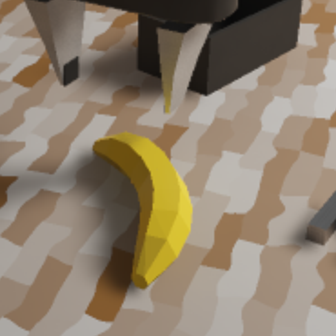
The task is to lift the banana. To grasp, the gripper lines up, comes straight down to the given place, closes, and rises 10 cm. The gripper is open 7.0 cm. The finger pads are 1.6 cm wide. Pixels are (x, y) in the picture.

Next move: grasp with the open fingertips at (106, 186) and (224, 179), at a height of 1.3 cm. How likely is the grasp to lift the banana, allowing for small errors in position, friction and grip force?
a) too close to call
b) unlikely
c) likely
a
